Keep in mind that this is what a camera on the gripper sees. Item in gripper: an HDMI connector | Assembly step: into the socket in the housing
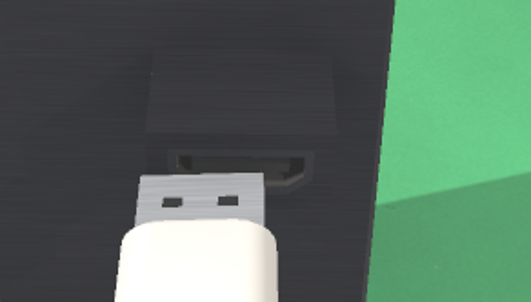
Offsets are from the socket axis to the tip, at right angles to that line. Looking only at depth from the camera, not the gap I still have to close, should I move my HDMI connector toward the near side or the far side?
Toward the near side.

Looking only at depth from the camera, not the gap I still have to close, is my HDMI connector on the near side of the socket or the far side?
It's on the far side.

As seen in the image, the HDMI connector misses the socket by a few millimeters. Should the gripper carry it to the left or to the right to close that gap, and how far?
To the right, 4.2 mm

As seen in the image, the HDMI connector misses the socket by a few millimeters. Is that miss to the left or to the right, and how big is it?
To the left, 4.2 mm

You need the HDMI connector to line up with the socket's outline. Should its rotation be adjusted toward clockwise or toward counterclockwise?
It should be adjusted toward clockwise.

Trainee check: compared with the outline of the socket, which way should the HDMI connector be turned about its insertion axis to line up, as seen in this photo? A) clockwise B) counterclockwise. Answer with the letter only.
A
